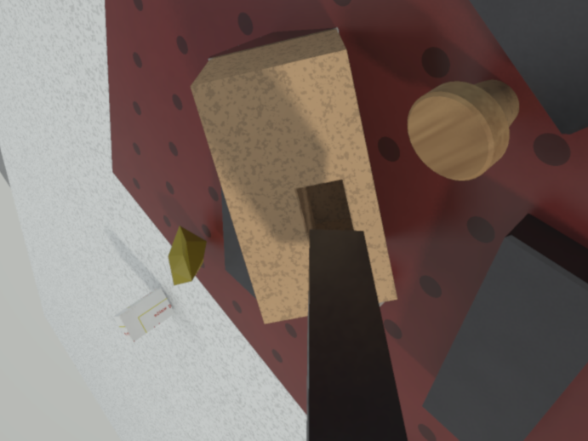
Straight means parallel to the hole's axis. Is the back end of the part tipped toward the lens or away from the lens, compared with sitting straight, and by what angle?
Toward the lens, 4.0°

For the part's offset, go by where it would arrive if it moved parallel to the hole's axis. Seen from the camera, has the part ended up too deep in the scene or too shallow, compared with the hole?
Too deep

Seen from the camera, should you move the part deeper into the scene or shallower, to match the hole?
Shallower

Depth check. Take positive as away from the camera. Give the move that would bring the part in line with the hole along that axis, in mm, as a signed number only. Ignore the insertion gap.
-1.6

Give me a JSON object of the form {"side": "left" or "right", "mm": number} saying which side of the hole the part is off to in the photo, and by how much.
{"side": "left", "mm": 0.7}

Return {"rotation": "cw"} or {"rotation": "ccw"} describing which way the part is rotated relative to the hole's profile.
{"rotation": "cw"}

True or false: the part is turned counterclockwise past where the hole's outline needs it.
False

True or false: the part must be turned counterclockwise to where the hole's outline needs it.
True
